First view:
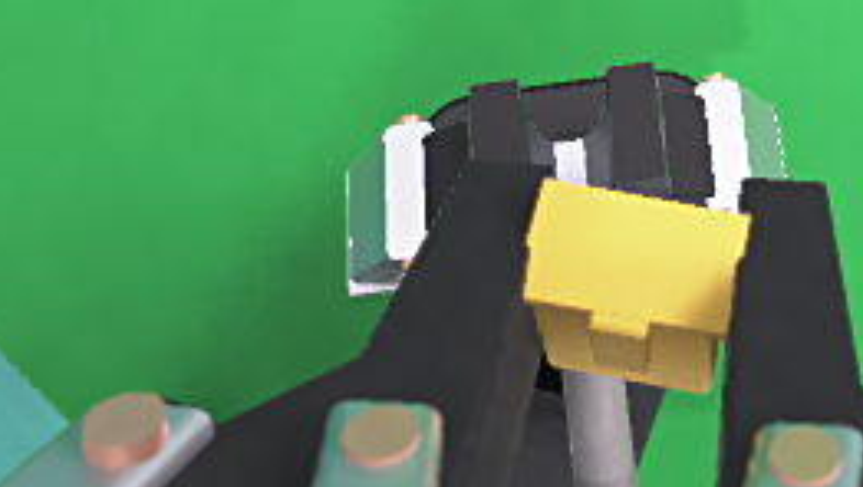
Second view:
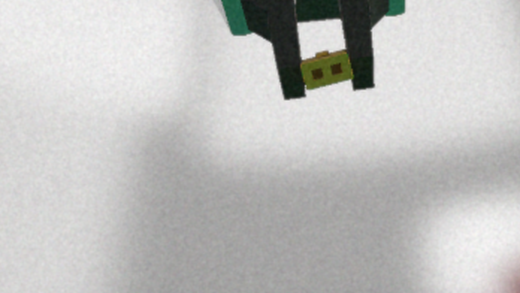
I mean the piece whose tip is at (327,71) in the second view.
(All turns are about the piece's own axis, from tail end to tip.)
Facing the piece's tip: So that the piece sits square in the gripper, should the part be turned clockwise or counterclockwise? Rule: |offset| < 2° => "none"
clockwise
